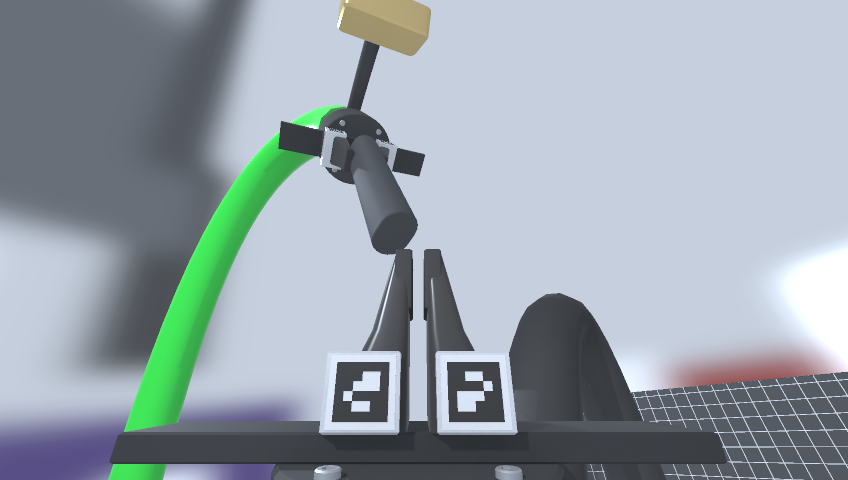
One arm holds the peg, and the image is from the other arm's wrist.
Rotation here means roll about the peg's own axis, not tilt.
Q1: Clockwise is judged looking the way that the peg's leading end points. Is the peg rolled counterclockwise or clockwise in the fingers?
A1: counterclockwise
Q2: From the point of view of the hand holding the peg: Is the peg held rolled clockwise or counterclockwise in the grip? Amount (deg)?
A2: counterclockwise, 15°
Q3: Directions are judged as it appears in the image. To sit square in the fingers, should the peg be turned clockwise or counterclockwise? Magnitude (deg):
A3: counterclockwise, 15°
